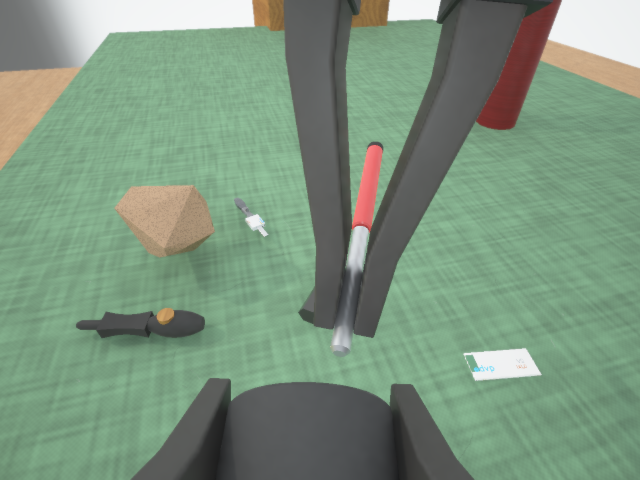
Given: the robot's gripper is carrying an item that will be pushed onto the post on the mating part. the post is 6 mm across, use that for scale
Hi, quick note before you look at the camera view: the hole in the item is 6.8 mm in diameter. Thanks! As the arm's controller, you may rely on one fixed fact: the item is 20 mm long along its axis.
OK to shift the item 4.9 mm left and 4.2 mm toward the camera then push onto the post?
Not yet. That move goes the wrong way. Tilt the item's rear end 10 deg left, pivoting on its leading end. Move the item 4.9 mm right and 4.2 mm toward the camera. Then slide it straight on.
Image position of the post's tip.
[339, 353]
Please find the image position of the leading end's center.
[310, 410]
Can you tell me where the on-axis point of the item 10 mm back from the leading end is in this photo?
[308, 454]
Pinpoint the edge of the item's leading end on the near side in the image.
[314, 380]
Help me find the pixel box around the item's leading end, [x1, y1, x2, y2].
[228, 380, 391, 432]
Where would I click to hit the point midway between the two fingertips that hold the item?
[309, 419]
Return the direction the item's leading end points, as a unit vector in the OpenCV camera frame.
[0.02, -0.74, 0.67]
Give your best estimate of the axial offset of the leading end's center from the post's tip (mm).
15.4
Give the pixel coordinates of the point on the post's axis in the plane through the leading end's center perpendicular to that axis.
[329, 410]
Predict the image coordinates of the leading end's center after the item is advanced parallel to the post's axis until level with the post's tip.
[321, 356]
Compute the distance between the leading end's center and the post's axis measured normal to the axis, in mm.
6.4
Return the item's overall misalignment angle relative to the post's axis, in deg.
10
